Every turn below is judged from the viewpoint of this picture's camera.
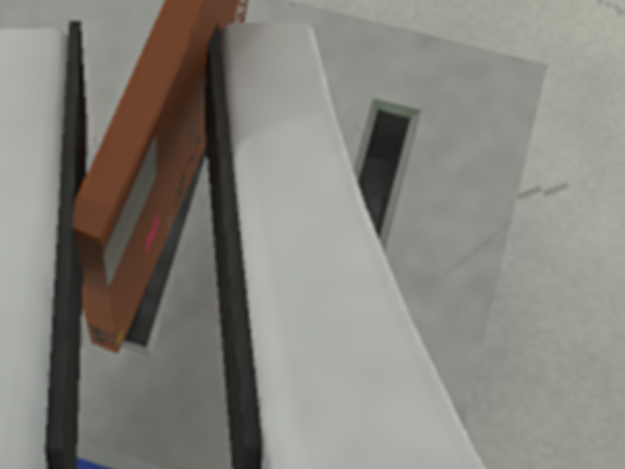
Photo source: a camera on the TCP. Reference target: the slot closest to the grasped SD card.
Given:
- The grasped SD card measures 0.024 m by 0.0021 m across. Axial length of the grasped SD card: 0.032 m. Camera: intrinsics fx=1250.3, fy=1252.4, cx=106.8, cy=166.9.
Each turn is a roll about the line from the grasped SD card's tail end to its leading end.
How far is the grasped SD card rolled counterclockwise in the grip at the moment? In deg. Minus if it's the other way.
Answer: -23.6
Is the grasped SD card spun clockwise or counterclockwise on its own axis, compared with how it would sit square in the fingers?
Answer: Clockwise
